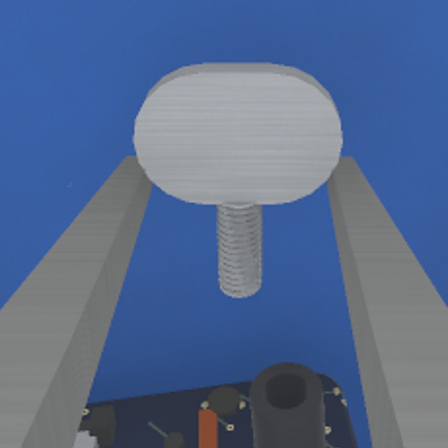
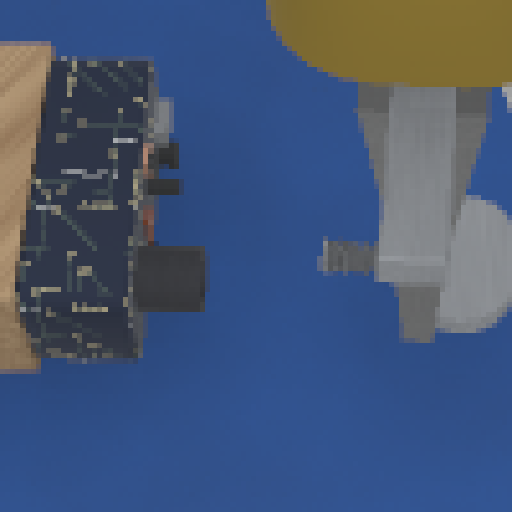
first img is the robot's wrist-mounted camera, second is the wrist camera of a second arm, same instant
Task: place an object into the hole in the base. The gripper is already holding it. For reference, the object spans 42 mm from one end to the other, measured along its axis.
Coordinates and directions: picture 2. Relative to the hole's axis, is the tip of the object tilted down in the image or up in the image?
Up
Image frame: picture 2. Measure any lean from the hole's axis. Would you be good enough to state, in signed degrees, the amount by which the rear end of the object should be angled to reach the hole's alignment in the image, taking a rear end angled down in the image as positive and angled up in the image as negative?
-2.0°
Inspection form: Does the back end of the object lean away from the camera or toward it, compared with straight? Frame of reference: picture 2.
The back end leans 5.1° toward the camera.
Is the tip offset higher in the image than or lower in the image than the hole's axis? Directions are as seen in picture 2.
Higher
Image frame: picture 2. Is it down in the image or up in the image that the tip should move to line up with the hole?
Down
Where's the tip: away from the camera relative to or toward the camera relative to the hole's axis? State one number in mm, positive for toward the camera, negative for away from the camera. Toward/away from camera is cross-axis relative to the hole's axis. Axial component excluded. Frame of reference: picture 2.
-4
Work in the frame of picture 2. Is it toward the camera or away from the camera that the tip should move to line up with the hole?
Toward
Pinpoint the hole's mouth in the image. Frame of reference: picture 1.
[286, 390]
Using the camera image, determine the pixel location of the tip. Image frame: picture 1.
[240, 283]
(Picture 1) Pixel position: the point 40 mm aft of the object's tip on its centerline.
[238, 78]
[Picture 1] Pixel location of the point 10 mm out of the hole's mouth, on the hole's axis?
[282, 348]
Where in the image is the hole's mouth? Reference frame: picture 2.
[203, 280]
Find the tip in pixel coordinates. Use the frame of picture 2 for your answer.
[322, 255]
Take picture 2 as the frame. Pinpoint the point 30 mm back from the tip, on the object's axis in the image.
[460, 262]
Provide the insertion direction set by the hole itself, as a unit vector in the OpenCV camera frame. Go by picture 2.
[-1.00, -0.02, 0.01]
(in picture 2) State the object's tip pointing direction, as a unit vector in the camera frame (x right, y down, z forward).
[-0.99, -0.05, 0.10]
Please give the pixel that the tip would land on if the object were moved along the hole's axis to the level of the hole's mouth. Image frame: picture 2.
[205, 253]
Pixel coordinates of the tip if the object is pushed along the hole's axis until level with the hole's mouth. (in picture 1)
[251, 394]
